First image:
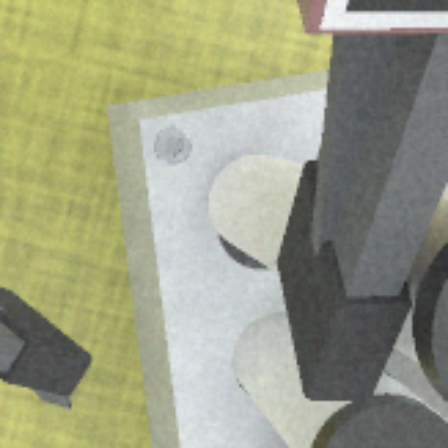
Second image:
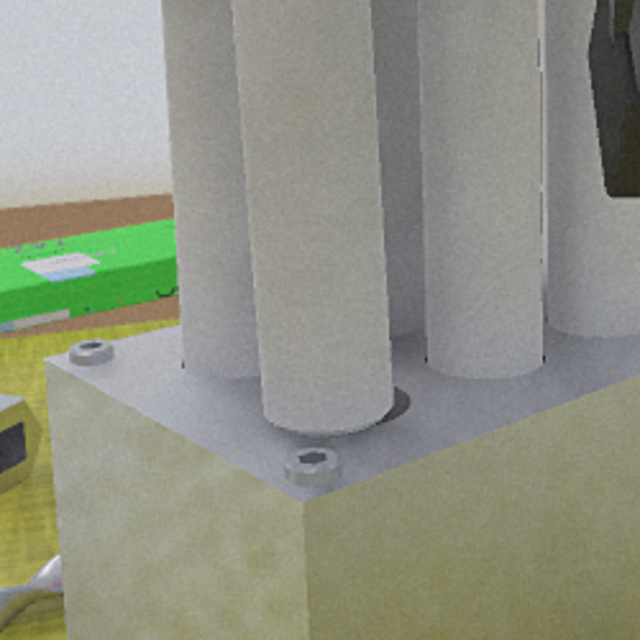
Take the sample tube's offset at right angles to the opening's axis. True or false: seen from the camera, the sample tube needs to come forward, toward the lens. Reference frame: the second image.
False
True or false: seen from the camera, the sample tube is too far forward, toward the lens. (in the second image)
True
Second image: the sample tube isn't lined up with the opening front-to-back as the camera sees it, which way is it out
forward, toward the camera
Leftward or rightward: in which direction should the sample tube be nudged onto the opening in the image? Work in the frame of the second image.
Rightward
